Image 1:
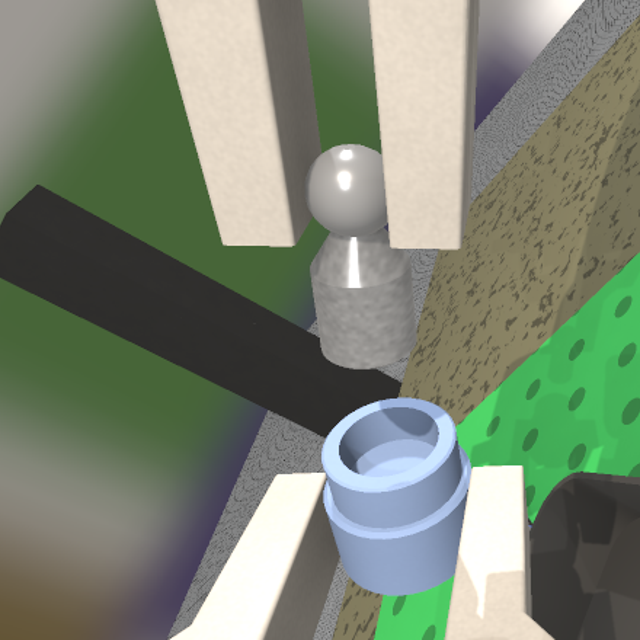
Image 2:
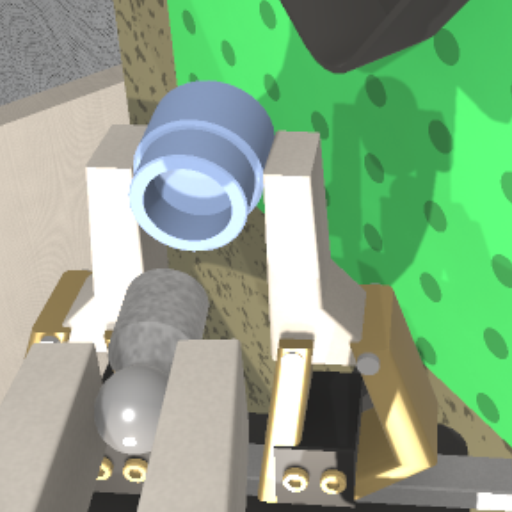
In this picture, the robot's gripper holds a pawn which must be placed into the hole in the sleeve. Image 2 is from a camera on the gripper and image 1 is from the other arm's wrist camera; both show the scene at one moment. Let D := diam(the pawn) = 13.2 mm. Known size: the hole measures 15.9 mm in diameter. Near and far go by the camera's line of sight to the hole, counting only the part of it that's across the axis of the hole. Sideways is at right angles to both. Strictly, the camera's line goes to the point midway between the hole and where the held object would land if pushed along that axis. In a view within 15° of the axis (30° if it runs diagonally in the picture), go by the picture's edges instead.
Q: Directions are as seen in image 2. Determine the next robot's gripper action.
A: Swing the pawn's back end 3° left and 5° farther from the camera, pivoting on its leading end. Shift the pawn 2.1 mm left and 2.0 mm closer to the camera. Then slide it straight in.
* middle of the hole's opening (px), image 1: [389, 440]
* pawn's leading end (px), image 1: [369, 344]
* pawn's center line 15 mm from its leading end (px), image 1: [359, 251]
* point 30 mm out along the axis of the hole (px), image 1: [353, 284]
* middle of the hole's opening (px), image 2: [187, 205]
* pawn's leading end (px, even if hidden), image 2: [167, 300]
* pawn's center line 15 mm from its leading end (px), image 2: [150, 365]
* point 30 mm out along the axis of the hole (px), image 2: [143, 326]
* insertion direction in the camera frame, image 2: [0.06, -0.53, 0.84]
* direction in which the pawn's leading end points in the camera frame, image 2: [-0.01, -0.48, 0.88]
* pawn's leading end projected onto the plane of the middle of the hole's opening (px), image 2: [195, 217]
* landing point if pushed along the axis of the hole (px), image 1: [394, 451]
